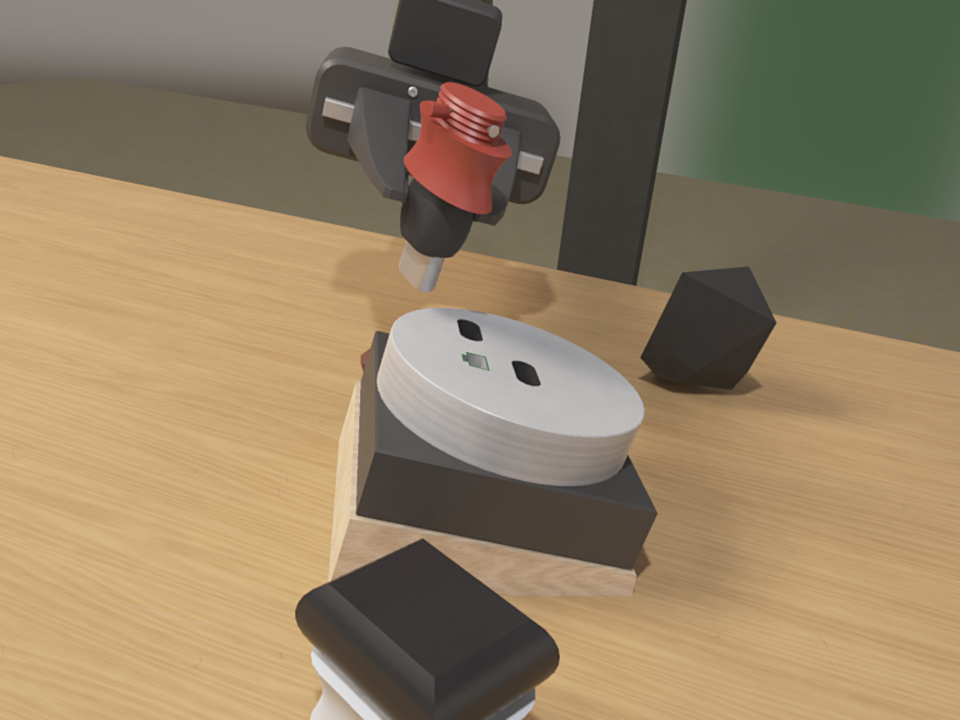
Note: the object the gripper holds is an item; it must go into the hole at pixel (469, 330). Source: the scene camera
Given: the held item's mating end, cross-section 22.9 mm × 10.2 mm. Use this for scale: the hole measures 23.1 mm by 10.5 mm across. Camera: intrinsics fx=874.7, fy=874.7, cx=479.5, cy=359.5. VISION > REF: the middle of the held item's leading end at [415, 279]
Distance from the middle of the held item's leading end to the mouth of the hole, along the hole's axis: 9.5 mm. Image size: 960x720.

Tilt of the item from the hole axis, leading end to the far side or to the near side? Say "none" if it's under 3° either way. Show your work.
If it were straight, the item would be seen about 72° from end-on
It's seen about 64° from end-on
Its rear end leans 72 - 64 = 8° to the near side, so its leading end points to the far side
Final answer: Far side
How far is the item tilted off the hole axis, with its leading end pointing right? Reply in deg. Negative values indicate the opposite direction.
-1
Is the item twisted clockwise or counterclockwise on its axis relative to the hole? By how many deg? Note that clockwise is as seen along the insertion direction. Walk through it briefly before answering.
Across its leading end, its midline runs from [406, 279] to [425, 279]
Matched to the hole, that would run from [405, 276] to [426, 281]
So it's rolled about 29° counterclockwise
Final answer: 29° counterclockwise
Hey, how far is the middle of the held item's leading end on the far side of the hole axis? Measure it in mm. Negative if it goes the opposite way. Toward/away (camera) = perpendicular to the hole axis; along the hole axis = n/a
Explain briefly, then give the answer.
Leading end at [415, 279], hole at [469, 330]
Gap along the axis ≈ 9.5 mm
Pushed straight in, it lands at [409, 298]
Its miss has a component of 11.6 px to the far side
Scale that way ≈ 0.77 px/mm
Offset = 11.6 / 0.77 = 15.1 mm
Final answer: 15.1
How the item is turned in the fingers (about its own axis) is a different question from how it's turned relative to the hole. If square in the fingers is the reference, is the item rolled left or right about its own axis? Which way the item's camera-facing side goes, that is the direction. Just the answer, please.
Right
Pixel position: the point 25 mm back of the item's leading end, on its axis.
[432, 228]
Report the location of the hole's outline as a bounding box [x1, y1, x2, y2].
[457, 319, 482, 341]
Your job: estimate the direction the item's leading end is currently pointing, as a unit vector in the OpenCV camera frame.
[-0.31, 0.81, 0.49]
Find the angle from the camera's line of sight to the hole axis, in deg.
70
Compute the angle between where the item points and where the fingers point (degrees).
95
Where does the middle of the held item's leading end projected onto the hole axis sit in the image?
[476, 310]
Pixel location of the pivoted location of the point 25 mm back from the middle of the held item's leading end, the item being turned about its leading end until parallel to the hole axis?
[432, 225]
